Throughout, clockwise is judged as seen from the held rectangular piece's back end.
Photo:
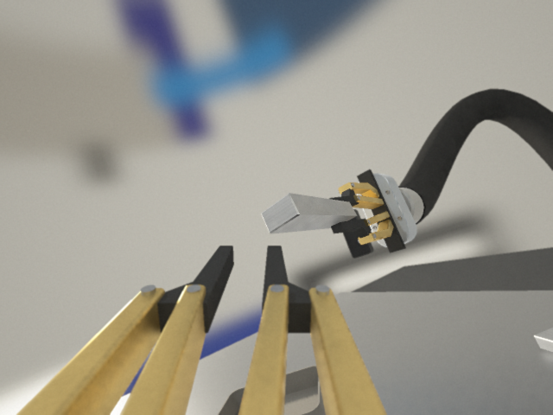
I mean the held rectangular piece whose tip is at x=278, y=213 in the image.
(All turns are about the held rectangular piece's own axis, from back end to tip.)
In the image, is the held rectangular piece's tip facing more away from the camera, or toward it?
toward
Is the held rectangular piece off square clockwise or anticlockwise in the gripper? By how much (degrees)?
7° clockwise
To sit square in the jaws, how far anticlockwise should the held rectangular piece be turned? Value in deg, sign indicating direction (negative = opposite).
7
